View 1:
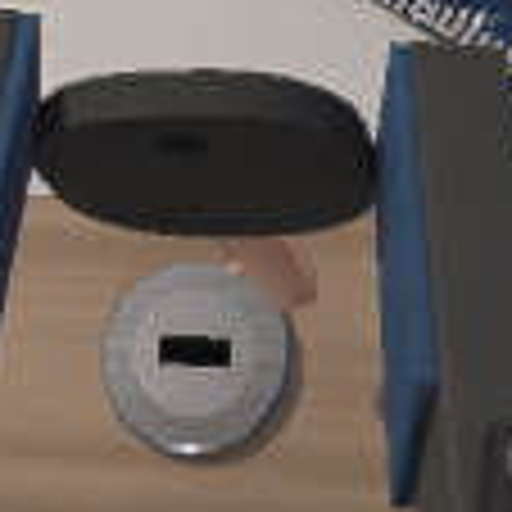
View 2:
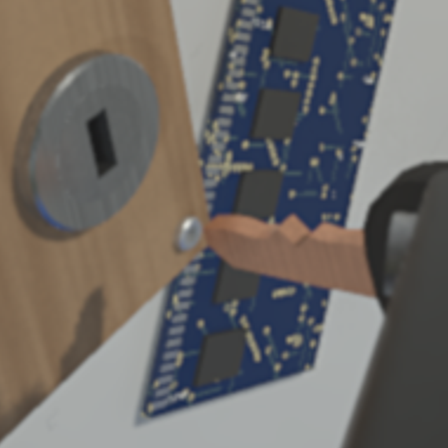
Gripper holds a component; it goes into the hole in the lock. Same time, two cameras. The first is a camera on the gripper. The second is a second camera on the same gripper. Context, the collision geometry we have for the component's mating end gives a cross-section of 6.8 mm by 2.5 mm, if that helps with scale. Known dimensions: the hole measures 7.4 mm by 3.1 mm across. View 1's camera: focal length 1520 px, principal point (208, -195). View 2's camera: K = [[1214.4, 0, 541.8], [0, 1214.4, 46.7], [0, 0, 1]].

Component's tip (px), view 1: (287, 296)
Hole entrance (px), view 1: (194, 351)
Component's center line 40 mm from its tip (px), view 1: (190, 135)
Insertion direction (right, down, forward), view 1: [0.07, 0.61, 0.79]
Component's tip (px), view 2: (212, 230)
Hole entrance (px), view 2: (101, 143)
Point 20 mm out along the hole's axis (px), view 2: (259, 188)
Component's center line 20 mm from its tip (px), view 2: (362, 261)
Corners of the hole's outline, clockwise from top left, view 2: (84, 121), (105, 107), (117, 164), (98, 179)
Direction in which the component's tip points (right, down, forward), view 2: [-0.88, -0.09, 0.46]
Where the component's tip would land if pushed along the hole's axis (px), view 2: (130, 205)
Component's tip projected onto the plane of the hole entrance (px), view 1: (290, 335)
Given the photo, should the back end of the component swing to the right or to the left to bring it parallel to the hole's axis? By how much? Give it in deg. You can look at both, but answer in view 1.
Right, 9°
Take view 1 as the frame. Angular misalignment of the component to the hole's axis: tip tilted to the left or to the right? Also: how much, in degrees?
Right, 9°
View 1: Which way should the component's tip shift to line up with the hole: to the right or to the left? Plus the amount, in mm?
Left, 9.8 mm
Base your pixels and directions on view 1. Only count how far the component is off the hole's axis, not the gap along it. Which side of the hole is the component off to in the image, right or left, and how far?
Right, 9.8 mm
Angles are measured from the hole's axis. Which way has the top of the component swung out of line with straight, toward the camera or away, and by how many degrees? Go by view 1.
Toward the camera, 2°
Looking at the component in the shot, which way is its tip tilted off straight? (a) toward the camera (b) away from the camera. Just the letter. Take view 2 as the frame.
b
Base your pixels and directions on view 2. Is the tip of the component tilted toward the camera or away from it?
away
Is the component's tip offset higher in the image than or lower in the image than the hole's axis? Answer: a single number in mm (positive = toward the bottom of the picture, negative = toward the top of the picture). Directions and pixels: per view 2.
+5.5
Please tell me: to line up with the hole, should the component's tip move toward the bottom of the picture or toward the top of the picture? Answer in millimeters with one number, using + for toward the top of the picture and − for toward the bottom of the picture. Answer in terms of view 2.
+5.5
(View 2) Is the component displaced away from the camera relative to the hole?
Yes
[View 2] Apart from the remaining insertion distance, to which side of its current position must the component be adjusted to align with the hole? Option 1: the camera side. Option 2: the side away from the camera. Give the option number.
1
